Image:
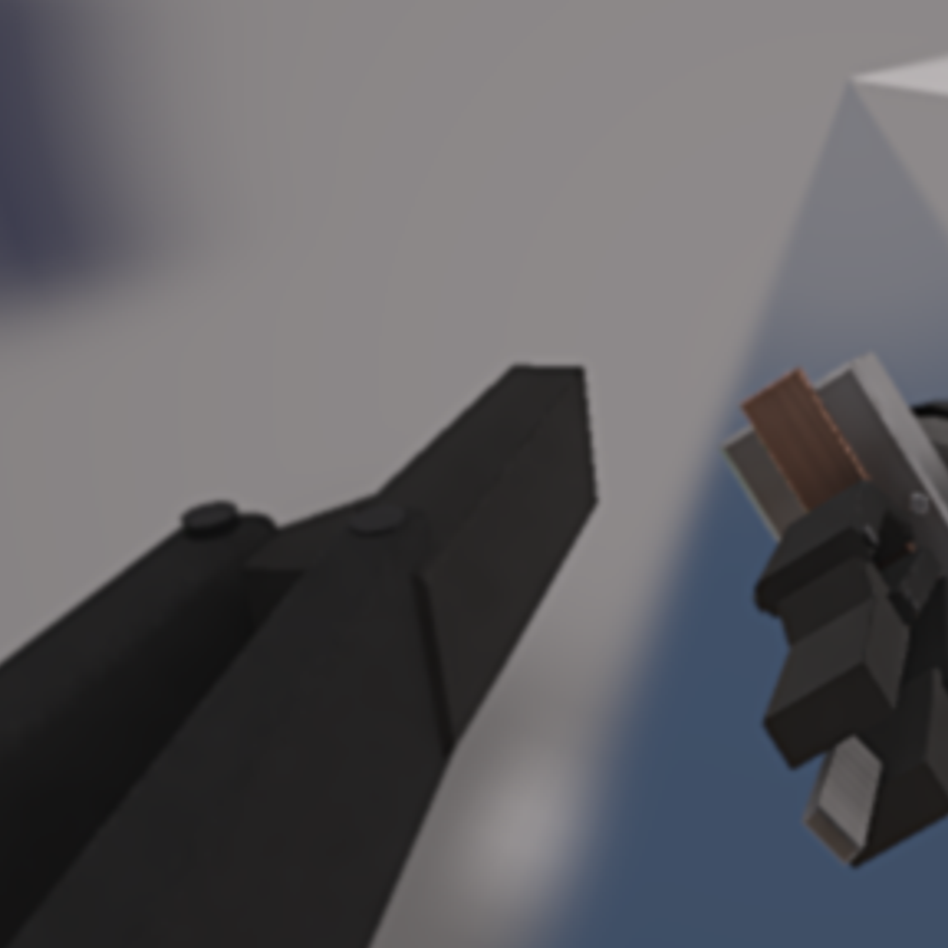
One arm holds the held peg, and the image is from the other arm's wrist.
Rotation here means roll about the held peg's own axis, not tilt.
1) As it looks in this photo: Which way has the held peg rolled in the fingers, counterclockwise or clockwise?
counterclockwise

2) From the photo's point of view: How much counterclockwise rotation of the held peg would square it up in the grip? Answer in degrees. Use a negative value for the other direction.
-13.6

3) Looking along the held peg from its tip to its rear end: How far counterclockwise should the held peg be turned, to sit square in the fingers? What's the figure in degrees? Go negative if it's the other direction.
-13.6
